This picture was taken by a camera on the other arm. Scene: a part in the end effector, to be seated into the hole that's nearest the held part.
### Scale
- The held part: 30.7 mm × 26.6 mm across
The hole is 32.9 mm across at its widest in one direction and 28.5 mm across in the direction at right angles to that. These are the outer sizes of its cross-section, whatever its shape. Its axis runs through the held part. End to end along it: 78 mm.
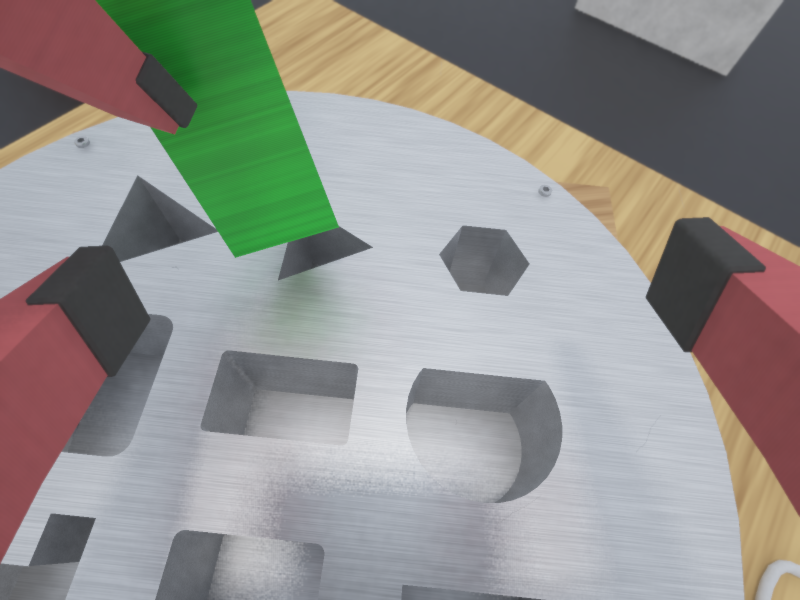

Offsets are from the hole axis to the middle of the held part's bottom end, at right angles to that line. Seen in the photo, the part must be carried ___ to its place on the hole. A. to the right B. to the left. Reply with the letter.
A

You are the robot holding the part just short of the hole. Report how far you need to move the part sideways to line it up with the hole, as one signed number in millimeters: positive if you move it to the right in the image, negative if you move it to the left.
+7.9 mm

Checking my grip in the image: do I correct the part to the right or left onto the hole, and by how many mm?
Right, 7.9 mm

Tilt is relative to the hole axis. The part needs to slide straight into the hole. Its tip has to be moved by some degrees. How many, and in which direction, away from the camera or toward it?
18 degrees, away from the camera.

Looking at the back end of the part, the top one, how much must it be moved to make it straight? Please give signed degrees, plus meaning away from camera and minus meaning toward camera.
-18°

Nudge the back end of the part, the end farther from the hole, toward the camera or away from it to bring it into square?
Toward the camera

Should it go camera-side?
No.

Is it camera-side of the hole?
Yes.

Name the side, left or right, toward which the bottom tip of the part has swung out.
right

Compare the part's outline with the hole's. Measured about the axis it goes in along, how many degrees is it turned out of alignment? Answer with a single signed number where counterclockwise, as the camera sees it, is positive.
-12 degrees
